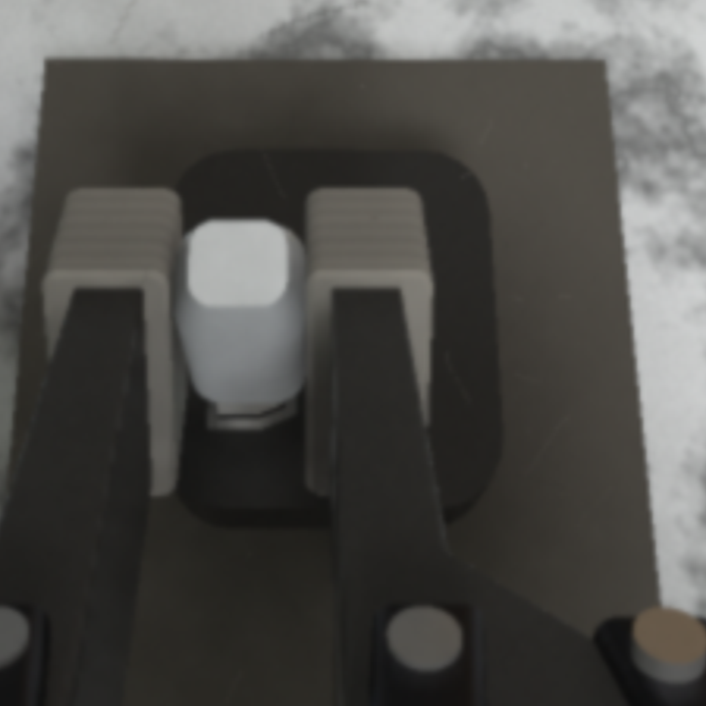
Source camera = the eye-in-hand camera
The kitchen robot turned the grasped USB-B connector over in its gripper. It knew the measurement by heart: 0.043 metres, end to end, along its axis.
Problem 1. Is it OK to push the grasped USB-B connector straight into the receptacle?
Yes. It's lined up and straight, so push it straight in.
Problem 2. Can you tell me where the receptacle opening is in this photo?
(252, 381)
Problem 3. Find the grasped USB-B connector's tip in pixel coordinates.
(252, 378)
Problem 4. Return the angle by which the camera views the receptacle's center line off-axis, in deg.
13°
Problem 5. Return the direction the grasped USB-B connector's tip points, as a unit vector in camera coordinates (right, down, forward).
[0.00, 0.47, 0.88]
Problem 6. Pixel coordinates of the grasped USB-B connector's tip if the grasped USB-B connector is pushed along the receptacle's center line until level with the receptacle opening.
(252, 380)
